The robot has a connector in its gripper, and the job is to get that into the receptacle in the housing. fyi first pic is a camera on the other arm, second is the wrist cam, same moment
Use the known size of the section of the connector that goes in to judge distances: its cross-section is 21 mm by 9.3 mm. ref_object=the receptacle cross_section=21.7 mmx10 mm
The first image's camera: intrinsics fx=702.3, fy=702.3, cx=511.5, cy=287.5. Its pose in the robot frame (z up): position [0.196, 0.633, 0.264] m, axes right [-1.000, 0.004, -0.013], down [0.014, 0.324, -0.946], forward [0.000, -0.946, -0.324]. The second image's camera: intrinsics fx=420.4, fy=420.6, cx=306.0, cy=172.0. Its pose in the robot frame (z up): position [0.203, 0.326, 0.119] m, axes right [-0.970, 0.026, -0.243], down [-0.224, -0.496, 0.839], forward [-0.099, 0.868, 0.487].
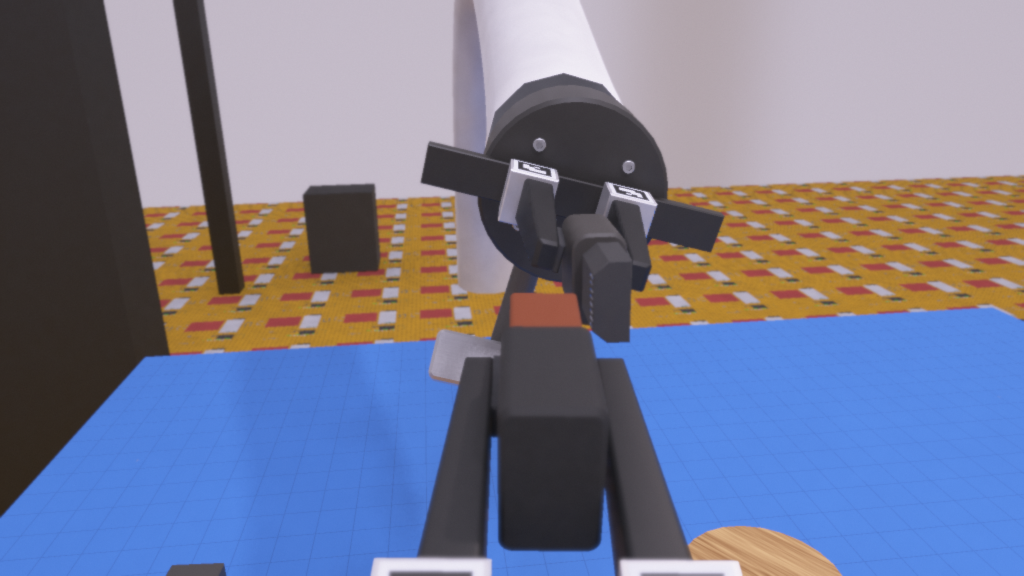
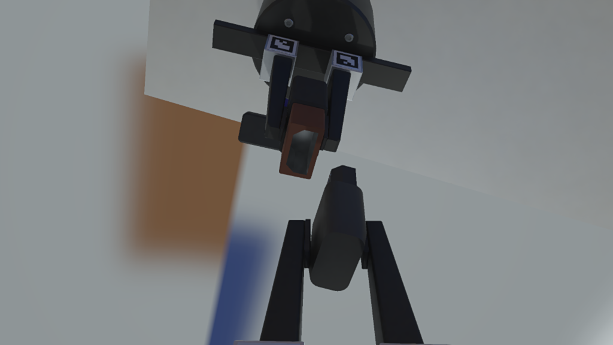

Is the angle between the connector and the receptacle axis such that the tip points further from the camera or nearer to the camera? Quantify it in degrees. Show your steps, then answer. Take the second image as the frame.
Tip at (337, 186)
30 mm back along its center line: (336, 229)
If it were straight, that would be at (339, 236)
The difference has a component of 6.1 px nearer to the camera
At about 2.12 px/mm, that's 6.1 / 2.12 = 2.9 mm
Its back end leans asin(2.9 / 30) = 6° that way, so its tip points further from the camera
=> Further, 6°
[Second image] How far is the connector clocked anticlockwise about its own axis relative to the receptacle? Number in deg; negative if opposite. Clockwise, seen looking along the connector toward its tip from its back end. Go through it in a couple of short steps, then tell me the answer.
Across its tip, its midline runs from (326, 183) to (347, 189)
Matched to the receptacle, that would run from (326, 184) to (347, 189)
So it's rolled about 1° clockwise
=> -1
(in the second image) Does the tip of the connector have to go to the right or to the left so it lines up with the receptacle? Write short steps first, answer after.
Tip at (337, 186), receptacle at (300, 152)
Gap along the axis ≈ 12.0 mm
Pushed straight in, it lands at (336, 170)
Its miss has a component of 35.5 px to the right
Scale that way ≈ 2.31 px/mm
Offset = 35.5 / 2.31 = 15.4 mm
=> Left
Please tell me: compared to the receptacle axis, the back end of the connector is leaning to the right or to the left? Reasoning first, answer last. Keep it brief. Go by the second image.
Tip at (337, 186)
30 mm back along its center line: (336, 229)
If it were straight, that would be at (339, 236)
The difference has a component of 3.2 px to the left
At about 2.83 px/mm, that's 3.2 / 2.83 = 1.1 mm
Its back end leans asin(1.1 / 30) = 2° that way, so its tip points to the right
=> Left
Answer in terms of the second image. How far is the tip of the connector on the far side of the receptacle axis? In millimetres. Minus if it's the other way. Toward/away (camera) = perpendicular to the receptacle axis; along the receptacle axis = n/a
+9.1
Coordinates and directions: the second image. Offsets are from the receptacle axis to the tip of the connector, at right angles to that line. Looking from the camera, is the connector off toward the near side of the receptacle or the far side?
Far side
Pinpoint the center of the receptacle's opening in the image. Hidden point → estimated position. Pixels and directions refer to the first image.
(542, 345)
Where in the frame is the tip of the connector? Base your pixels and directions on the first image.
(612, 303)
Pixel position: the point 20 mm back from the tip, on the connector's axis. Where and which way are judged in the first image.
(598, 278)
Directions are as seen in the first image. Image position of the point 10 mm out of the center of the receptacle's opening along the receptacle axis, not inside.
(540, 326)
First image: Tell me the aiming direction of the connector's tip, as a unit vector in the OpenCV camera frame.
[0.05, 0.31, -0.95]
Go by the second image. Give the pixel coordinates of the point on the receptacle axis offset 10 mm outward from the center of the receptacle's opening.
(299, 165)
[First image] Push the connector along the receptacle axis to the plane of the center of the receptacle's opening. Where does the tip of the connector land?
(618, 325)
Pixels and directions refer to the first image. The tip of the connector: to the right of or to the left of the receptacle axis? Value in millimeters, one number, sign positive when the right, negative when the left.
+17.8
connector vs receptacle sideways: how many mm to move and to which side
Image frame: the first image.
17.8 mm, left
